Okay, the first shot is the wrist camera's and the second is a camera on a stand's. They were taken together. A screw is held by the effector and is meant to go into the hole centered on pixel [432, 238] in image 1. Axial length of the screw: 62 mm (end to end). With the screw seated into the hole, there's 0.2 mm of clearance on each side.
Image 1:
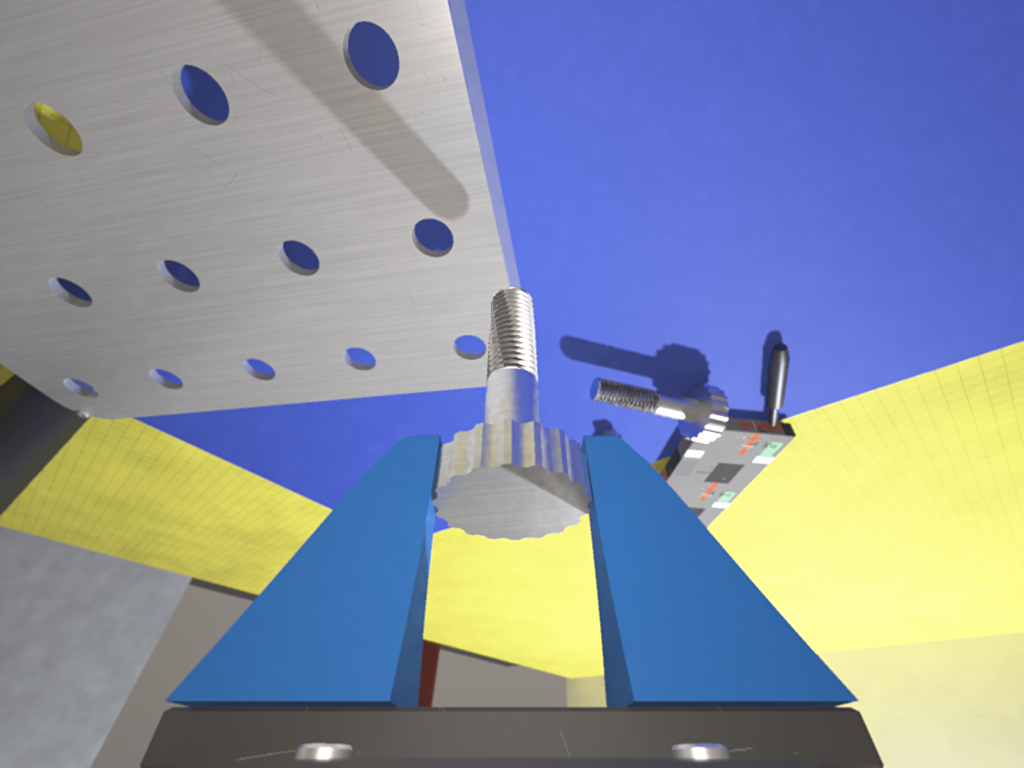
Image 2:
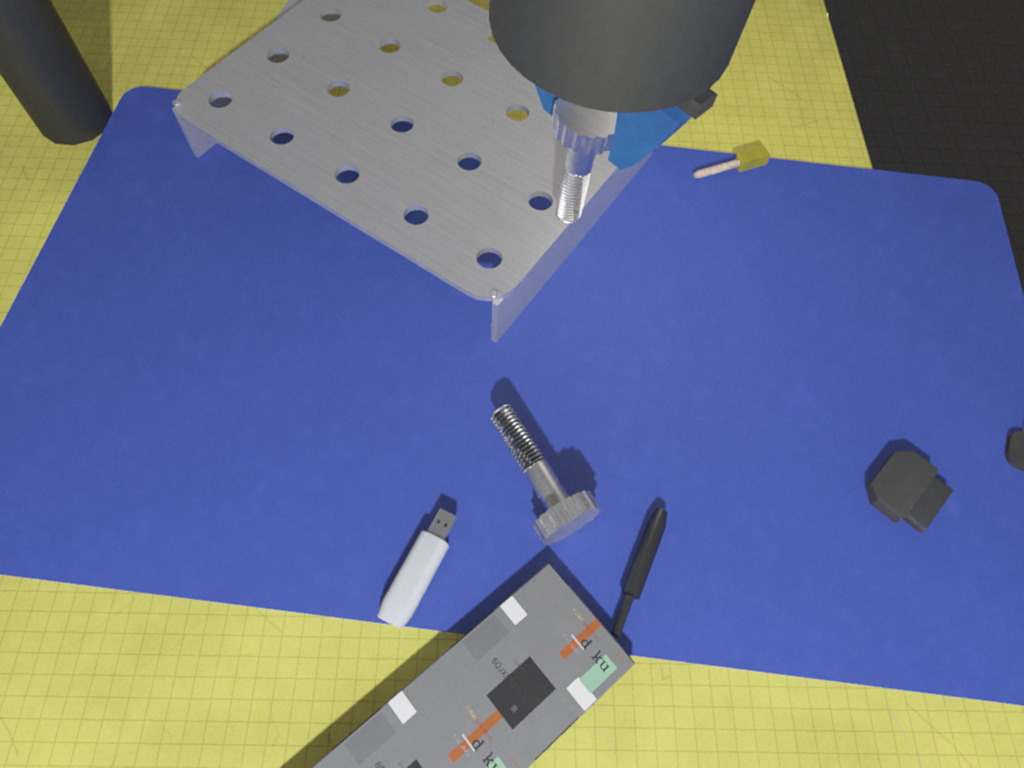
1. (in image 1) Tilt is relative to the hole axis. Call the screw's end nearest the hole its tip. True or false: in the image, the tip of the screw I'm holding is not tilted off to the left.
False
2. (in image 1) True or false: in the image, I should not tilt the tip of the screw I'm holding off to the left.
True
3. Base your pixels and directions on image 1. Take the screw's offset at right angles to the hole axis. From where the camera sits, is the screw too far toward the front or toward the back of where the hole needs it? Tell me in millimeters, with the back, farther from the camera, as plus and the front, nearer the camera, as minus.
+3 mm
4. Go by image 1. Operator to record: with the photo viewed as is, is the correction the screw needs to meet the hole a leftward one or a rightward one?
Leftward
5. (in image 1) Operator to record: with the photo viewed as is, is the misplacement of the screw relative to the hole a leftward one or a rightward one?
Rightward
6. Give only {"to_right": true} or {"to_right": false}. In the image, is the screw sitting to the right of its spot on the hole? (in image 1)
{"to_right": true}
